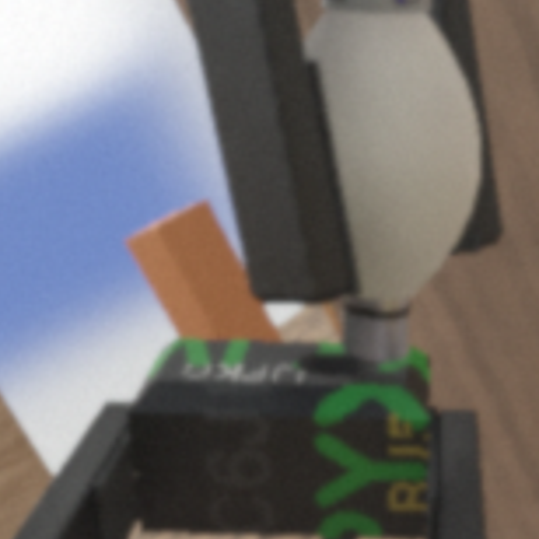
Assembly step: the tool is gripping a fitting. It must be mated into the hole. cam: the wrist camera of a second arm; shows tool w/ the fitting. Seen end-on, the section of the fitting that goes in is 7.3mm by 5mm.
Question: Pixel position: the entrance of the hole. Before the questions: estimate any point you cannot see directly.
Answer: (336, 363)
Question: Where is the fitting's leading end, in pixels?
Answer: (375, 350)
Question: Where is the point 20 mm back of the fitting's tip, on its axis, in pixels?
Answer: (376, 158)
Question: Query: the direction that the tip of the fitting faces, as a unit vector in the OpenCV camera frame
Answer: [-0.03, 0.89, 0.46]
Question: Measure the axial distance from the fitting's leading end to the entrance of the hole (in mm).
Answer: 2.7
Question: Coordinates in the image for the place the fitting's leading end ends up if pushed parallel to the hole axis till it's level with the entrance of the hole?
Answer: (375, 373)
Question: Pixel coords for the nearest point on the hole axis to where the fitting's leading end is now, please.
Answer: (336, 340)
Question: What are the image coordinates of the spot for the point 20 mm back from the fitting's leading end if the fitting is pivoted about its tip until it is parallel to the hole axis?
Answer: (376, 158)
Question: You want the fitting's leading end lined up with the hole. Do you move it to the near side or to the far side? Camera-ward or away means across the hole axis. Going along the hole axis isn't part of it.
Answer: far side
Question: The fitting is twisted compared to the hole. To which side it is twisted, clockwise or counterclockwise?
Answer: Clockwise
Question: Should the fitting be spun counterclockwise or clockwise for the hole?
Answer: Counterclockwise
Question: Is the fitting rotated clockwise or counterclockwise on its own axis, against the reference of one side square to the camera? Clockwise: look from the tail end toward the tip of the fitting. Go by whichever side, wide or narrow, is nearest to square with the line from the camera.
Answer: clockwise
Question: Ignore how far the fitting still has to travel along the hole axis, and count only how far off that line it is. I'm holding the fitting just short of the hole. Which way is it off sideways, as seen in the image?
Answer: Right.
